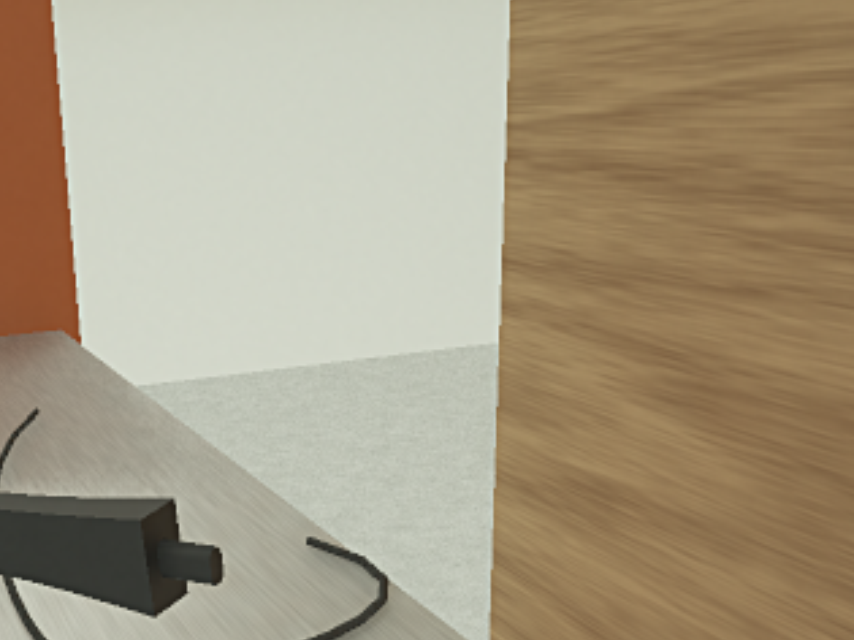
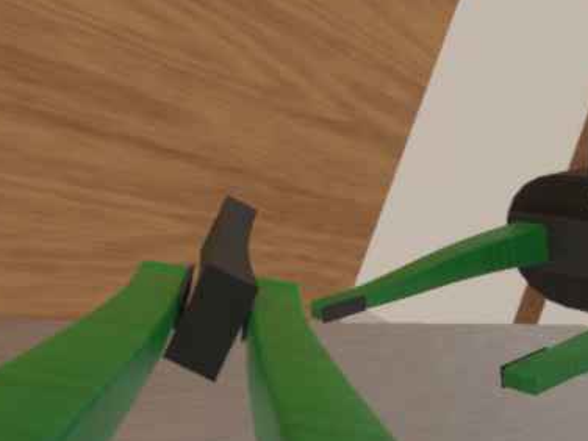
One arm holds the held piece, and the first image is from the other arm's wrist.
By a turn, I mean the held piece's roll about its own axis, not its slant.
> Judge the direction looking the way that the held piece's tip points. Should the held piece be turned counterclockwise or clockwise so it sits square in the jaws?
Counterclockwise
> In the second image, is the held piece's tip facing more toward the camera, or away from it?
Away
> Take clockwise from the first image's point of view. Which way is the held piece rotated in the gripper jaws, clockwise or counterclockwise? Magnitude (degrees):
Counterclockwise, 17 degrees
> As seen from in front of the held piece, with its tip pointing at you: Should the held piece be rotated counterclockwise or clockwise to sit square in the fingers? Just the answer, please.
Clockwise
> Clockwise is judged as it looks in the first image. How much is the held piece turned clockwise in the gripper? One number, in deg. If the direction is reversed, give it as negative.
-17
